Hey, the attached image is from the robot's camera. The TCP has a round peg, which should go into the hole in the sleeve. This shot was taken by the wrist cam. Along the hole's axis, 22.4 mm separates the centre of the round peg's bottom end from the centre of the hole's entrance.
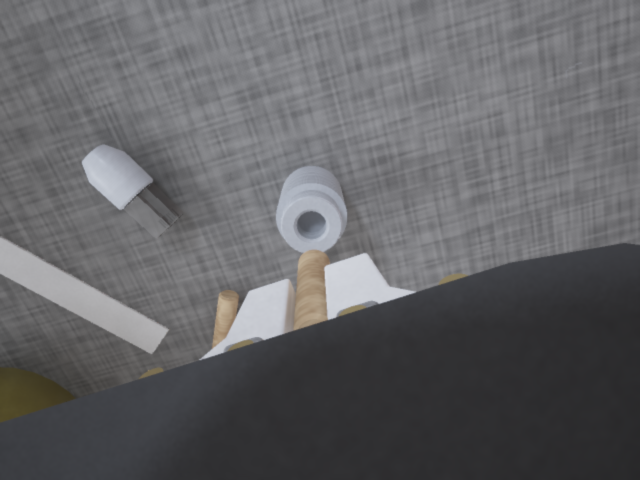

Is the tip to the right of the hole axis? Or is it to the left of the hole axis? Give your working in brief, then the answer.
Tip at (314, 262), hole at (311, 226)
Gap along the axis ≈ 22.4 mm
Pushed straight in, it lands at (313, 231)
Its miss has a component of 2.2 px to the right
Scale that way ≈ 3.4 px/mm
Offset = 2.2 / 3.4 = 0.6 mm
Answer: Right
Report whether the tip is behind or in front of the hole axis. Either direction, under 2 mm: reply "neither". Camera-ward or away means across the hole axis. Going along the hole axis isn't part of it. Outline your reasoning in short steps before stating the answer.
Tip at (314, 262), hole at (311, 226)
Gap along the axis ≈ 22.4 mm
Pushed straight in, it lands at (313, 231)
Its miss has a component of 4.7 px away from the viewer
Scale that way ≈ 3.2 px/mm
Offset = 4.7 / 3.2 = 1.5 mm
Answer: neither
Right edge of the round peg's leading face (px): (326, 262)
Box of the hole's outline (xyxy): [296, 212, 326, 240]
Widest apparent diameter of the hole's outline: 30 px
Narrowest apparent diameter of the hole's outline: 28 px
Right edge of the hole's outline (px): (326, 226)
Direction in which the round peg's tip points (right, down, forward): [-0.02, -0.37, 0.93]
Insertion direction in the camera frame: [-0.02, -0.37, 0.93]
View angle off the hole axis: 20°
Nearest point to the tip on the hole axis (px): (311, 257)
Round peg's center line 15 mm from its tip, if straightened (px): (314, 292)
